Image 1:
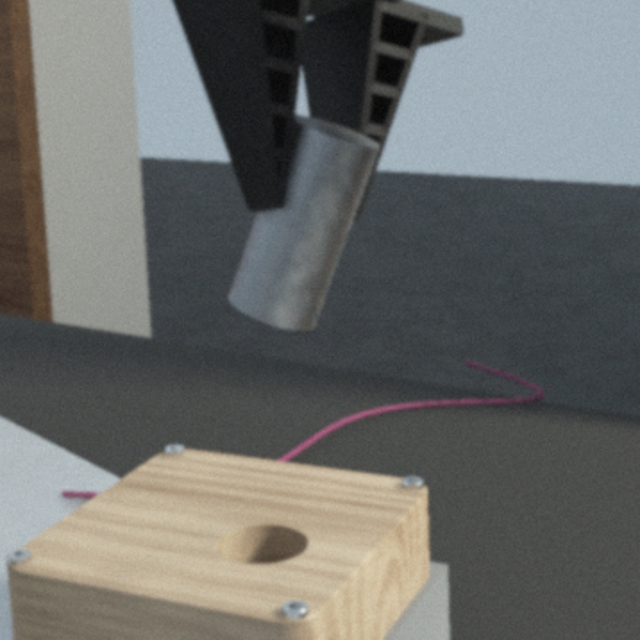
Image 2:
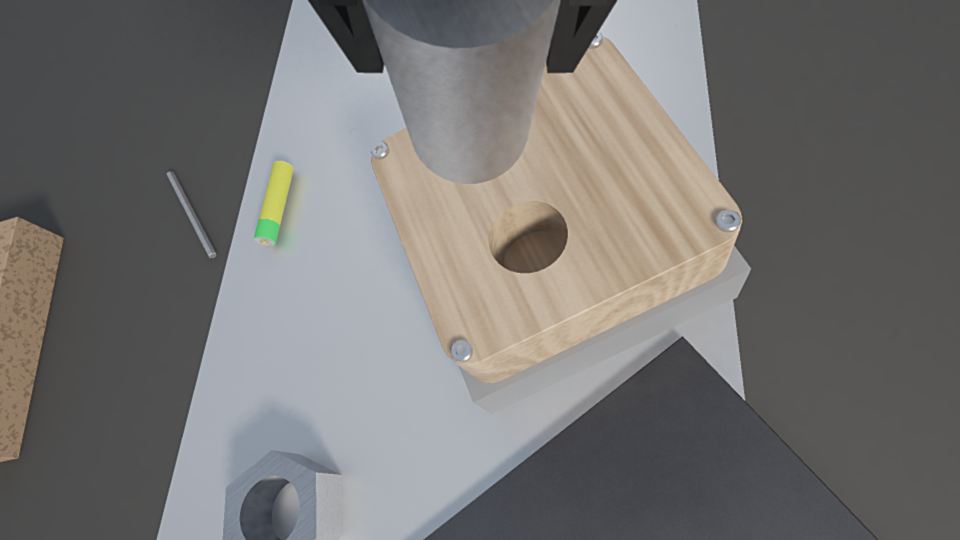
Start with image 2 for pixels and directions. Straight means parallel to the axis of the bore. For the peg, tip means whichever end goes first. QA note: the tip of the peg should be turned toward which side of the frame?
Right

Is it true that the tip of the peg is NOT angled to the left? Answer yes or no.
no

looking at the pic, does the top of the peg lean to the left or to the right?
right

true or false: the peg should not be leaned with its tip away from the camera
true

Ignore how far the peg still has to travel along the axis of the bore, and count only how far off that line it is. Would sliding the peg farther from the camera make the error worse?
No
